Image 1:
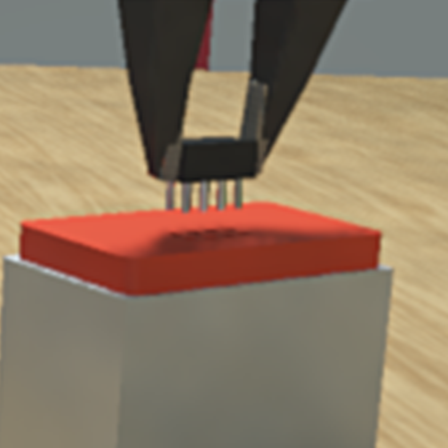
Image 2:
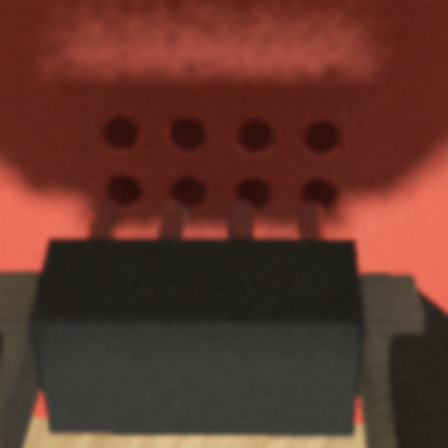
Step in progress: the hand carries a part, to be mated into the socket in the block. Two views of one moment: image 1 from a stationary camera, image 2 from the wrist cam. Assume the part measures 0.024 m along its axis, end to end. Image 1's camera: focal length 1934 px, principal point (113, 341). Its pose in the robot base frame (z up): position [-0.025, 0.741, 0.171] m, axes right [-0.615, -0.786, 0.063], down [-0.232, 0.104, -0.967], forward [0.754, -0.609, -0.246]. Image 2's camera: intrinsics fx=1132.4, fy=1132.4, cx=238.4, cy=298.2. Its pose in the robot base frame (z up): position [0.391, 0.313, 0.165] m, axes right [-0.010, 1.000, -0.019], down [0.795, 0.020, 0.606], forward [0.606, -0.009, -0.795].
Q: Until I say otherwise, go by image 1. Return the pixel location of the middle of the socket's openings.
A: (210, 233)
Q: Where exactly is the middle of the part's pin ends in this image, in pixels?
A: (203, 209)
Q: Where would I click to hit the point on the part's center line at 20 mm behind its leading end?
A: (206, 151)
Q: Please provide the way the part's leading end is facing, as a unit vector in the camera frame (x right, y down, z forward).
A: [-0.03, 0.98, 0.20]
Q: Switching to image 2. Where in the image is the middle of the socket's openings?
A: (220, 166)
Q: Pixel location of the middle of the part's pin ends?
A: (208, 238)
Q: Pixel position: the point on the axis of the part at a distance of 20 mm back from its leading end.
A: (200, 354)
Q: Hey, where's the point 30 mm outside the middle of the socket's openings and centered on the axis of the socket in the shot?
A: (211, 320)
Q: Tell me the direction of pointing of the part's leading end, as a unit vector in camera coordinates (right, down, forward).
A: [0.02, -0.65, 0.76]
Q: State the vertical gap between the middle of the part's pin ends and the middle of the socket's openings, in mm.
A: 7.3 mm
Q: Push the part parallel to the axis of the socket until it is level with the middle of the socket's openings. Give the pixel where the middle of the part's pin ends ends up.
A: (210, 205)
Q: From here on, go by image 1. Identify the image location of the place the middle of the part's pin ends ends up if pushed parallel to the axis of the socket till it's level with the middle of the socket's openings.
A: (202, 230)
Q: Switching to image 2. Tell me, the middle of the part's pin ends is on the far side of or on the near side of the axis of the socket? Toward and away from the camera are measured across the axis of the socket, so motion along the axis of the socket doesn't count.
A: far side
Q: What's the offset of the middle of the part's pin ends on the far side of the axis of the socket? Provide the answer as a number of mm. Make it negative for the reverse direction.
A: 5.7
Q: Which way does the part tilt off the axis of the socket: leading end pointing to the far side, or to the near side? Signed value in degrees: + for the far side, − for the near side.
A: -3.5
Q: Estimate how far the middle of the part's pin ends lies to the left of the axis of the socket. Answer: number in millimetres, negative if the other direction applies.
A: 0.9
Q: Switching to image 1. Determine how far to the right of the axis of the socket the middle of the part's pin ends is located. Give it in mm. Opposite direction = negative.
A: -2.8
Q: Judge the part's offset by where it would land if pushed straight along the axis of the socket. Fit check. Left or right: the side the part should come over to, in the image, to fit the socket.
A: Right
